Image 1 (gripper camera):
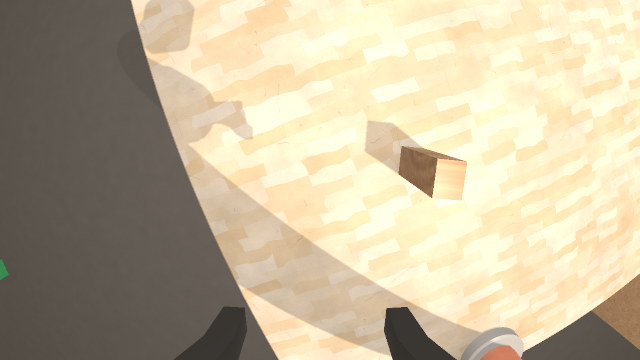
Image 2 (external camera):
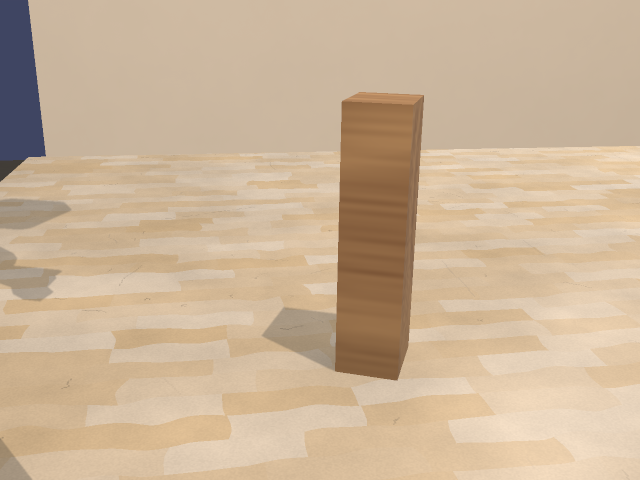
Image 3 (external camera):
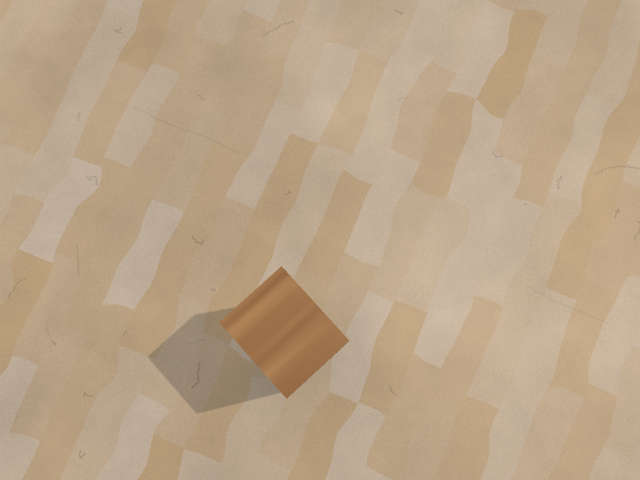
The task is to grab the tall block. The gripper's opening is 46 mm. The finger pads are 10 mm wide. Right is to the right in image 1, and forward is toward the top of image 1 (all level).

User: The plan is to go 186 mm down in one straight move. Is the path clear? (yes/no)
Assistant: yes
